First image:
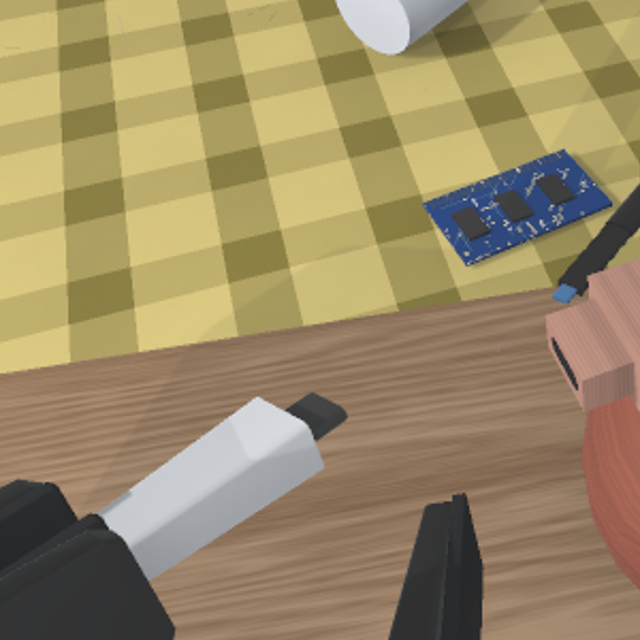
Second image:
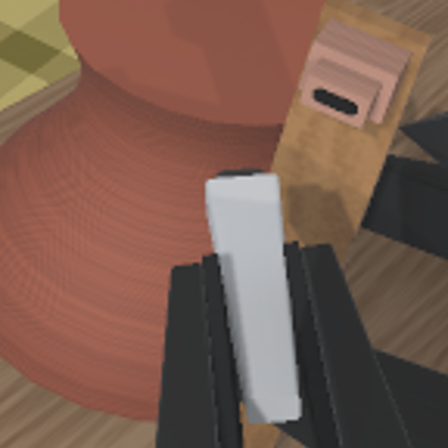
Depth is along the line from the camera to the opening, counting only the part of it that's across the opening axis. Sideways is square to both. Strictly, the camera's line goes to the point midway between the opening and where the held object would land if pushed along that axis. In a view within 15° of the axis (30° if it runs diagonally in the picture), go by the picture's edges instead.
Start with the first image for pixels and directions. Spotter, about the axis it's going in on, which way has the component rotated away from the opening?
Counterclockwise

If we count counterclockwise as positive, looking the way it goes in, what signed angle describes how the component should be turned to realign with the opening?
-16.7°

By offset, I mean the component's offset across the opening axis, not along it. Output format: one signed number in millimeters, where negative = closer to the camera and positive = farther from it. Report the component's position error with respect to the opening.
4.1

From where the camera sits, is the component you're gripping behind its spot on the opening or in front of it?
Behind

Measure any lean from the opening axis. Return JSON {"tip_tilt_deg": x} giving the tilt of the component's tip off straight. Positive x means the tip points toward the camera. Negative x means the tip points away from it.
{"tip_tilt_deg": -21.9}

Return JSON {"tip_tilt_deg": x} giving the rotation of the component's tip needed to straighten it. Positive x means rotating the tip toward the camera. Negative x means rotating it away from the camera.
{"tip_tilt_deg": 21.9}

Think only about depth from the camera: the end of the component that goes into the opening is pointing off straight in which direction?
Away from the camera

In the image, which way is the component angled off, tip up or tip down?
Tip up

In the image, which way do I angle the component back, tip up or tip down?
Tip down

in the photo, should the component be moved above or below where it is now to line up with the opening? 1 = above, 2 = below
2
